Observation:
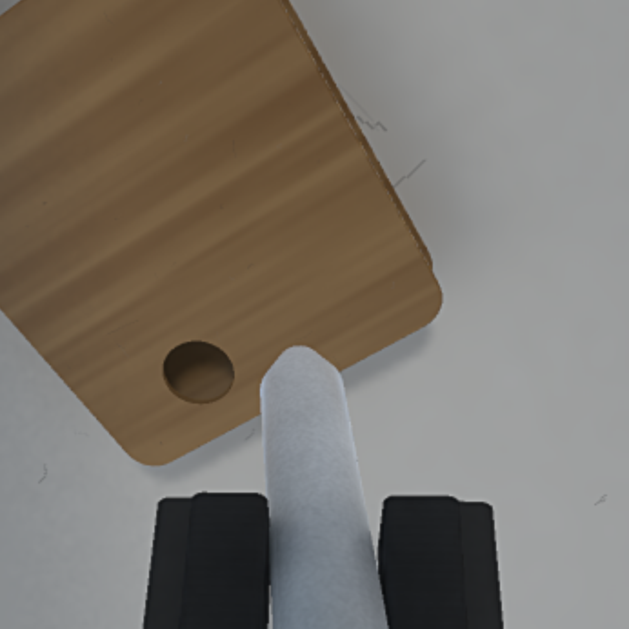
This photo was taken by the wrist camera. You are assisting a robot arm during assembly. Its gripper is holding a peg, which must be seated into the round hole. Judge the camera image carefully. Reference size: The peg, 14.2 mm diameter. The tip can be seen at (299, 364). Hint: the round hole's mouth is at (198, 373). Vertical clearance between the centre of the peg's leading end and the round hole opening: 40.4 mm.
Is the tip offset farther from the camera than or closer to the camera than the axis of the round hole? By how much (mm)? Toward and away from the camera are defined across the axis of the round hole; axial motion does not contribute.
closer, 26.5 mm
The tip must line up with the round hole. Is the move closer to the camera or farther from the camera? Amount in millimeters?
farther, 26.5 mm
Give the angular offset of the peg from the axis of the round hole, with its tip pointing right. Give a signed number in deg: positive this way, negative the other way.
-4
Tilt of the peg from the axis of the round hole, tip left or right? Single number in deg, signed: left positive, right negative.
4
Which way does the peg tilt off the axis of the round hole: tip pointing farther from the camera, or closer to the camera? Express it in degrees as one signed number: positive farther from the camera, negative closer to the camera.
-3
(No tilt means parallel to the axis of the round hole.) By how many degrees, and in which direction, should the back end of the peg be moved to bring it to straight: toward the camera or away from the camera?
3°, toward the camera
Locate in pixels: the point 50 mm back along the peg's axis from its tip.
(322, 560)
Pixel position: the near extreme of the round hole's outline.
(200, 341)
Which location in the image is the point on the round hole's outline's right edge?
(234, 377)
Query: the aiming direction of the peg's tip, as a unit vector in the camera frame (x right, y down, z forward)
[-0.09, -0.62, 0.78]
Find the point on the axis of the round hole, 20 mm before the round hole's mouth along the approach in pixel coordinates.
(190, 419)
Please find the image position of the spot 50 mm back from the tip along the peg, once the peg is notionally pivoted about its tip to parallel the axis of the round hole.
(300, 545)
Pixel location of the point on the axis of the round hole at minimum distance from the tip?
(180, 476)
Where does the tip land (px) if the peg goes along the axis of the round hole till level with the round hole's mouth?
(298, 273)
